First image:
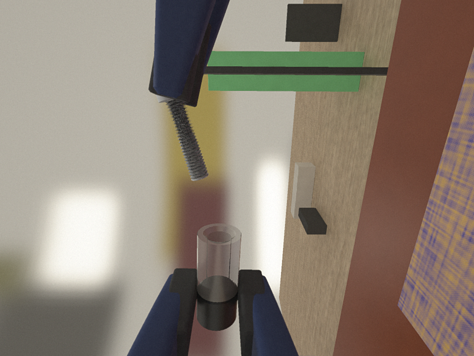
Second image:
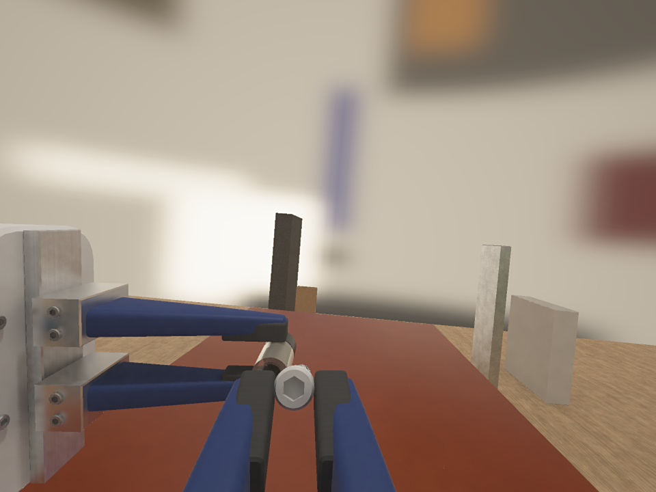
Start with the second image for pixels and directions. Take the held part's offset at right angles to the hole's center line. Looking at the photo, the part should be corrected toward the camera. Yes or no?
No
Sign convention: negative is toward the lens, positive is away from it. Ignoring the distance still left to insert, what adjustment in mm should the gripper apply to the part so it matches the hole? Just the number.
9.4
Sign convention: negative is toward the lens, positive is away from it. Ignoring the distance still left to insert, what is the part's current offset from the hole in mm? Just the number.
-9.4
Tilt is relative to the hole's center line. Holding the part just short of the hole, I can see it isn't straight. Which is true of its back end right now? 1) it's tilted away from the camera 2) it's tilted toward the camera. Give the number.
2
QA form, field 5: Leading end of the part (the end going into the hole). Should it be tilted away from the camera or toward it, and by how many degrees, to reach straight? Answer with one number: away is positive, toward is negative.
-18°
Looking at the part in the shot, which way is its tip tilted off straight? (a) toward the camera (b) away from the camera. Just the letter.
b
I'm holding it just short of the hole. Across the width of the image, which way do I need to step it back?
To the left.
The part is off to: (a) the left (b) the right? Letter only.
b
